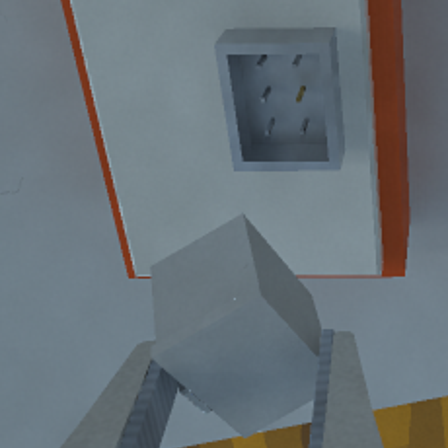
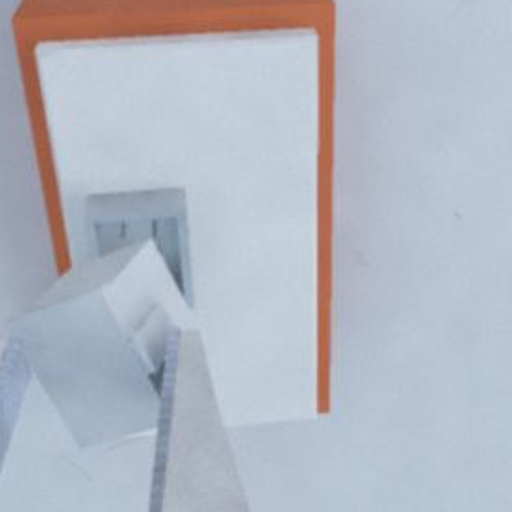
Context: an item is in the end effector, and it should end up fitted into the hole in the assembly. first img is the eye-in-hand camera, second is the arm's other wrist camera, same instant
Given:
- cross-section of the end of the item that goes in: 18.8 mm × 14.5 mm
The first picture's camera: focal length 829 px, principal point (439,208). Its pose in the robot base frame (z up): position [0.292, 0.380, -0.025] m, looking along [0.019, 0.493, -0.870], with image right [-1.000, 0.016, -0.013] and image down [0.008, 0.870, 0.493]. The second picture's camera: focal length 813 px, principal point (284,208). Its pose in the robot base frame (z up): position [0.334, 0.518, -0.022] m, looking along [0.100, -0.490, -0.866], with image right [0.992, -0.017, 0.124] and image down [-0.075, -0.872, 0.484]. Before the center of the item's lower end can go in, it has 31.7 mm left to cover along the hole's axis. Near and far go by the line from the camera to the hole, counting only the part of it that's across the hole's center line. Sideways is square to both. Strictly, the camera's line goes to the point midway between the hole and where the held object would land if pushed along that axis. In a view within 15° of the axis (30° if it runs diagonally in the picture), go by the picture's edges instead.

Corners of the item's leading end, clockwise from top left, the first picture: (150,265), (242,211), (311,293), (227,341)
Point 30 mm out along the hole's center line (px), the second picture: (135,367)
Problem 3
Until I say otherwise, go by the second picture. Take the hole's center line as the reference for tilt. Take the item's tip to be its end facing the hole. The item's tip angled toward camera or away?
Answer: away
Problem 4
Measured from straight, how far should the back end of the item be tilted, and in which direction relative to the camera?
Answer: 5°, away from the camera
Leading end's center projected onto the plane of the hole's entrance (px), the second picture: (145,204)
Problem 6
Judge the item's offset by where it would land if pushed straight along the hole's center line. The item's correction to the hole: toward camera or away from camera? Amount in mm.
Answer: Away from camera, 12.9 mm.
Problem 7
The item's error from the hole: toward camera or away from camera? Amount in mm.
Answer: Toward camera, 12.9 mm.
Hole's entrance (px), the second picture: (141,264)
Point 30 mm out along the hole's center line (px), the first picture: (239,195)
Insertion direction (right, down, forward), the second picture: [-0.12, -0.48, 0.87]
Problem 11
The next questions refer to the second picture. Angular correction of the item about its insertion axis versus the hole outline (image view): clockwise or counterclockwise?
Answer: clockwise
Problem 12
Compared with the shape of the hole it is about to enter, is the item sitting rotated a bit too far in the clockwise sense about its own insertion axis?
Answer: No
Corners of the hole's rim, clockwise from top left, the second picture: (94,223), (176,216), (184,302), (107,309)
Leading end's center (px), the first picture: (234,279)
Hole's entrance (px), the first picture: (279,109)
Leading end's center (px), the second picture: (140,307)
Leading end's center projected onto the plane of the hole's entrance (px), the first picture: (275,177)
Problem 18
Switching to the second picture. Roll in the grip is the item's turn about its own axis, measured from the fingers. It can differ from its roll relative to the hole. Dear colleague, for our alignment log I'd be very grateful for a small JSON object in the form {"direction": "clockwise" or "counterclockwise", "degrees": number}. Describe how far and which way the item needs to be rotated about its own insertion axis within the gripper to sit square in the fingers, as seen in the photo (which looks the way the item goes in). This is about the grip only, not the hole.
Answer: {"direction": "clockwise", "degrees": 24}
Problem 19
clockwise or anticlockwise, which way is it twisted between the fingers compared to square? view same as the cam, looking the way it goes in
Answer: anticlockwise
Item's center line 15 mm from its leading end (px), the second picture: (99,360)
